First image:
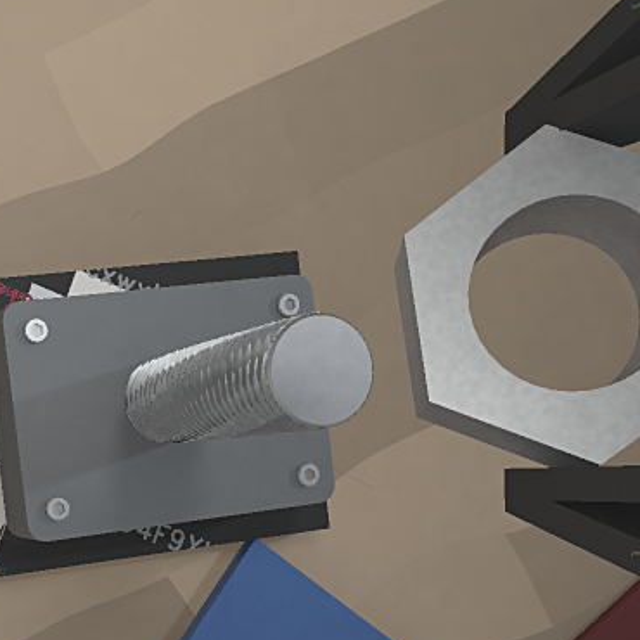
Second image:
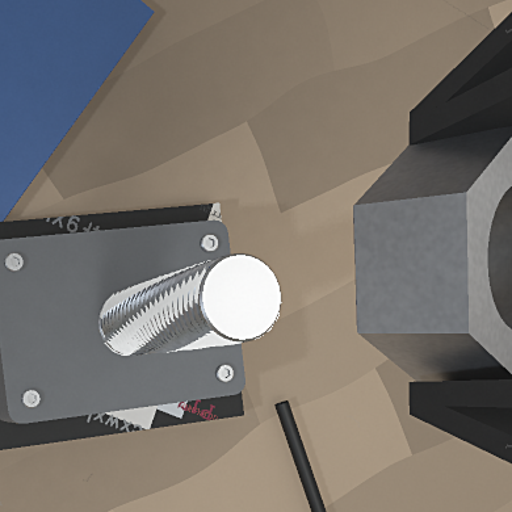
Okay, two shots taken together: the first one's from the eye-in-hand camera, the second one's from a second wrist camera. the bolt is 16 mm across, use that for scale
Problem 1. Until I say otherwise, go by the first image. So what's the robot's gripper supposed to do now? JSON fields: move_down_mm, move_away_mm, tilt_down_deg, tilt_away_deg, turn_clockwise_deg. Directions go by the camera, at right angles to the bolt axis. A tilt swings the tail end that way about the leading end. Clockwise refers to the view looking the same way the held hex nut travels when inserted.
{"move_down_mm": 0.6, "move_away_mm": 0.7, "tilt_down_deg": 8, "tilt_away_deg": 25, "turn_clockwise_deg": 0}
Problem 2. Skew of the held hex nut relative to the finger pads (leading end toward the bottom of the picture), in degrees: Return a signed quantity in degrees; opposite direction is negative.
3
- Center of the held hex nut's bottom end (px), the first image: [543, 321]
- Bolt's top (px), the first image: [322, 370]
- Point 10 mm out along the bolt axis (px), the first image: [359, 362]
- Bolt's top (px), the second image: [242, 297]
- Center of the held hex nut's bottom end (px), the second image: [411, 264]
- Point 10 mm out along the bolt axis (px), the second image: [268, 291]
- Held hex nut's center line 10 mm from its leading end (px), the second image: [491, 259]
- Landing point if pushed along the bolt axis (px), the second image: [246, 300]
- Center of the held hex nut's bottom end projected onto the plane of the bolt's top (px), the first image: [316, 366]
